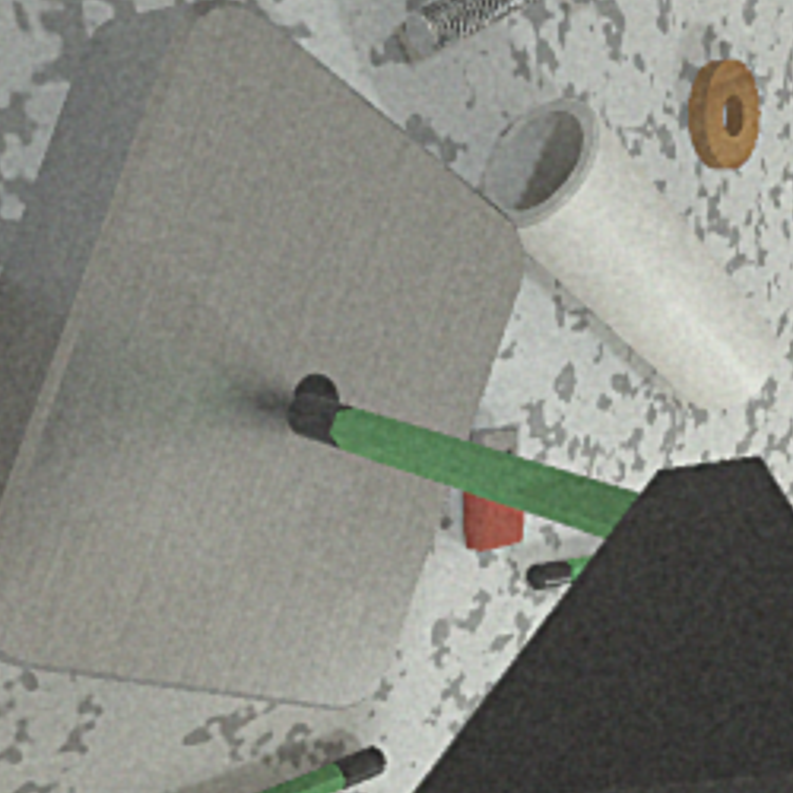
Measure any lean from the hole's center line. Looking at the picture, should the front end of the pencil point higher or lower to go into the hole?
lower
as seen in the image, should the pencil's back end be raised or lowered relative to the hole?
it should be raised.
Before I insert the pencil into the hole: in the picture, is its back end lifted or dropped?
Dropped
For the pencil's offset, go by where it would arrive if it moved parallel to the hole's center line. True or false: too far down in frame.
True
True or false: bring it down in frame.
False
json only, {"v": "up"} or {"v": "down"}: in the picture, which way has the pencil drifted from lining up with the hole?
{"v": "down"}
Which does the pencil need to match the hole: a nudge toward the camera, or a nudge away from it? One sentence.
It needs a nudge away from the camera.
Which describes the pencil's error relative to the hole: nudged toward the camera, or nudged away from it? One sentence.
It's nudged toward the camera.
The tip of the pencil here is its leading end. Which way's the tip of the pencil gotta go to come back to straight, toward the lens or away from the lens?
Away
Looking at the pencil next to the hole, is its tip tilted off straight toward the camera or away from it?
Its tip is tilted off toward the camera.
